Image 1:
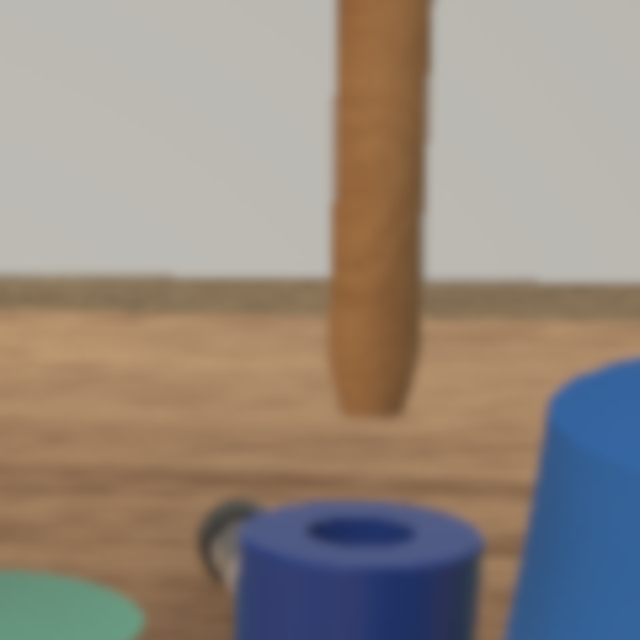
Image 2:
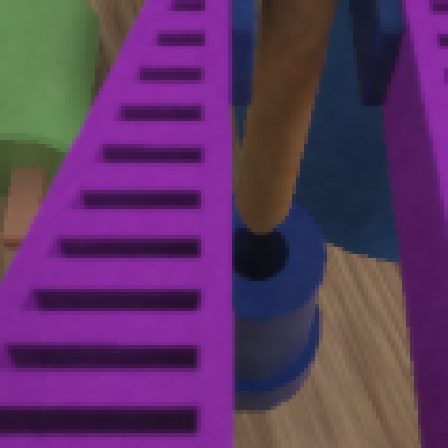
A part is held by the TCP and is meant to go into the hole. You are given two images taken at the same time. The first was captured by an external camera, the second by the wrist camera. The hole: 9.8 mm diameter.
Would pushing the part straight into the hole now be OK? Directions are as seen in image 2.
No. Tilt the part's top 2 degrees to the left, pivoting on its tip. Then slide it straight in.
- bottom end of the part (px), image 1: [372, 411]
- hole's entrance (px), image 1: [360, 531]
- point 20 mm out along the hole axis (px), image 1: [373, 312]
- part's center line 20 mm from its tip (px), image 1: [379, 185]
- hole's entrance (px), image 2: [257, 251]
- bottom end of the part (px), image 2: [260, 216]
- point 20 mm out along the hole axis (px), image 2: [263, 190]
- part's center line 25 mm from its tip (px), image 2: [276, 129]
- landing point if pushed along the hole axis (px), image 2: [257, 248]
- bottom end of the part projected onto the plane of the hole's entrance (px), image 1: [364, 532]
